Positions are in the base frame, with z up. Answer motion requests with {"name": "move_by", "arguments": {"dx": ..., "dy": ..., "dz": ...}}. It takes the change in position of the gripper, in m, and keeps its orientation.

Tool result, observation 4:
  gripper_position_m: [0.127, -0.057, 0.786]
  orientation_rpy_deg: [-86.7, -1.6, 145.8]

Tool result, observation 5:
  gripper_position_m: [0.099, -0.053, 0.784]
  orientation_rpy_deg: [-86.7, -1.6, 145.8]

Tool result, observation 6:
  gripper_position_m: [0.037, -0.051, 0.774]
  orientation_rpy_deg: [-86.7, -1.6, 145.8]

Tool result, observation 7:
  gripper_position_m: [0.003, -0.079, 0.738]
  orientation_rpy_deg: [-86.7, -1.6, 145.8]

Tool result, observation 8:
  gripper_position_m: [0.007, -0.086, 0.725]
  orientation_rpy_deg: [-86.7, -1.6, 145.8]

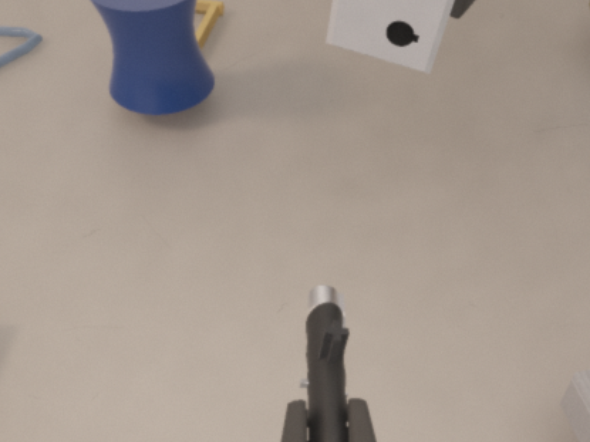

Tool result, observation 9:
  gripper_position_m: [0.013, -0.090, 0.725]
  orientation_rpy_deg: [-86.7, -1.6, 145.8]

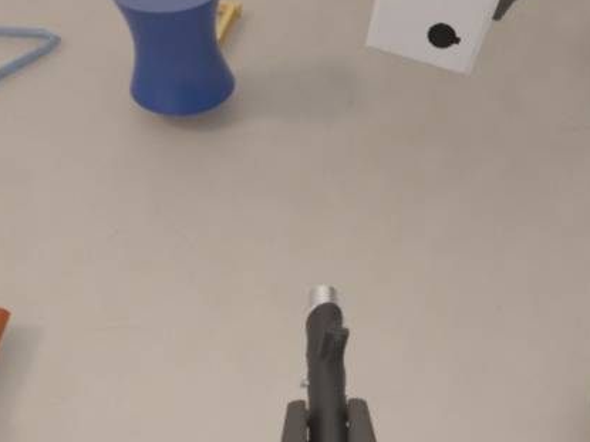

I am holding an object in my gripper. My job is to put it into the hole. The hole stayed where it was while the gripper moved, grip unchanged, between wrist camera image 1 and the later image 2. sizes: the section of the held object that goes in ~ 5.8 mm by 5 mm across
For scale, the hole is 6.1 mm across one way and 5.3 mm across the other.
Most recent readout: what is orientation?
[-86.7, -1.6, 145.8]

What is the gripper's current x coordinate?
0.013
